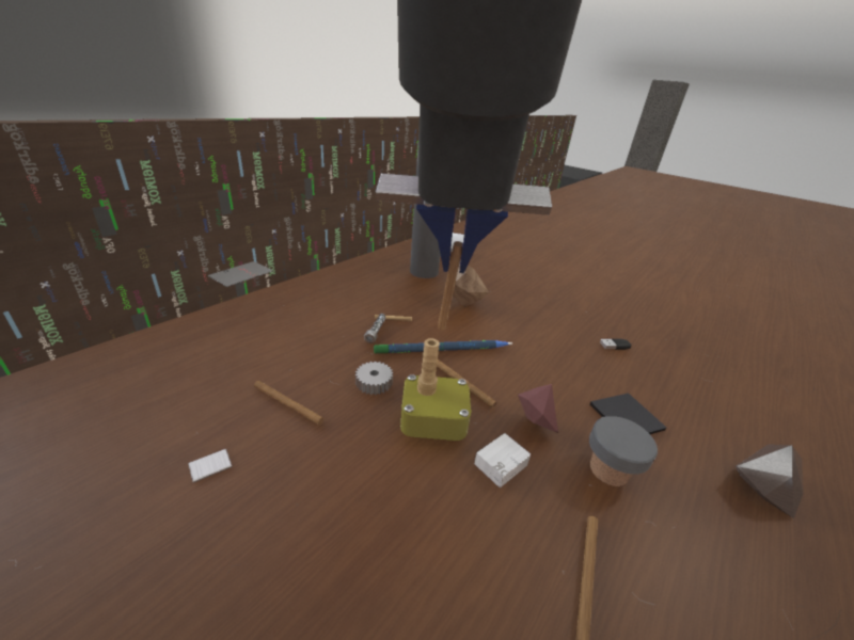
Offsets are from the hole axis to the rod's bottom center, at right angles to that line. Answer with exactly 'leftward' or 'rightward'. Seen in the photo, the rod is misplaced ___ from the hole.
rightward

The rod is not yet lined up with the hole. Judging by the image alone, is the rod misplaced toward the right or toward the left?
Toward the right

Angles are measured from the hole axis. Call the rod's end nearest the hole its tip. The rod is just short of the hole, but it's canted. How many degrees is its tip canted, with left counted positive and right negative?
+3°

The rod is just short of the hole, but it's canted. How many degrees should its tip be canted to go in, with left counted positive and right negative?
-3°

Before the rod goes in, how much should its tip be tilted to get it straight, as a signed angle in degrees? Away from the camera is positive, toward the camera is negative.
-13°

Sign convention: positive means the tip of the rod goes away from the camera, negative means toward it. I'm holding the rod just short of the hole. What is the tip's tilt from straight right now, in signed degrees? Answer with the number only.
13

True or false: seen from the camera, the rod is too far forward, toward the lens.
False
